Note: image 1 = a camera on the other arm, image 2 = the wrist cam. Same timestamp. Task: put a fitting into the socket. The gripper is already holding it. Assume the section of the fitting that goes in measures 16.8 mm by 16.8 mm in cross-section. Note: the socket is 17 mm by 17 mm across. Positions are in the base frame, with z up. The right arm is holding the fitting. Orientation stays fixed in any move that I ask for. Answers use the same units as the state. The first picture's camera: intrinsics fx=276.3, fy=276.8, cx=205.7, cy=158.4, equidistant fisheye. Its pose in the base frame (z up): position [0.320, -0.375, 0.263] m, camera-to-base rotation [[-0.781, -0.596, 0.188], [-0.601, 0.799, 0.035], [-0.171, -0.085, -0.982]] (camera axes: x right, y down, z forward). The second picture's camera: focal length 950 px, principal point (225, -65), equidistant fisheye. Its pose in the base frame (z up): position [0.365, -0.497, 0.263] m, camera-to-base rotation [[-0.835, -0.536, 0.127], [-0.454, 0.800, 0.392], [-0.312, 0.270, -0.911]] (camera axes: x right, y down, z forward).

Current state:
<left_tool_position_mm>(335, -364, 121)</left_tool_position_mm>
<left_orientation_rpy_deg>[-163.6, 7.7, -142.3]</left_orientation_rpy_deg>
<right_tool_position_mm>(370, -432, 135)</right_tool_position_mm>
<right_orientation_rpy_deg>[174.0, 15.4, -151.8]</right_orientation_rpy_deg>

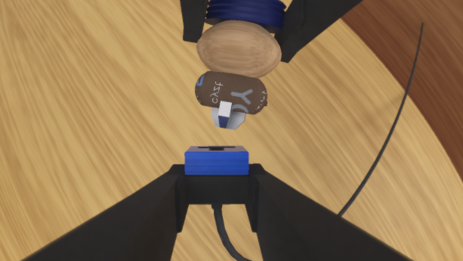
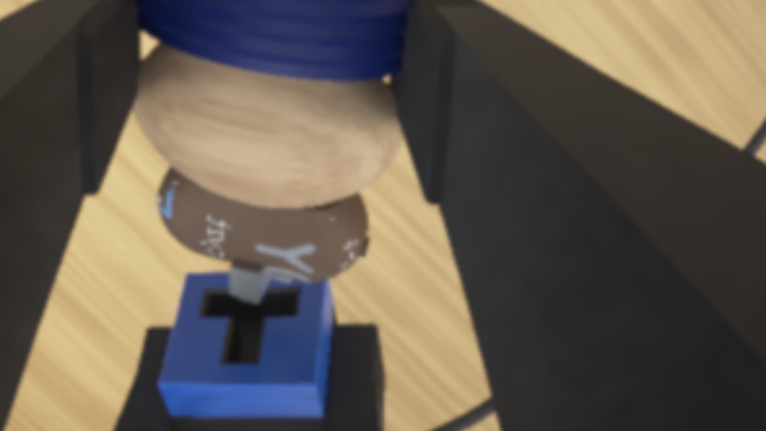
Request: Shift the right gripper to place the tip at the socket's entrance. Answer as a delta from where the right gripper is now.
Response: (-3, 10, 0)
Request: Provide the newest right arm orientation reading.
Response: [174.0, 15.4, -151.8]
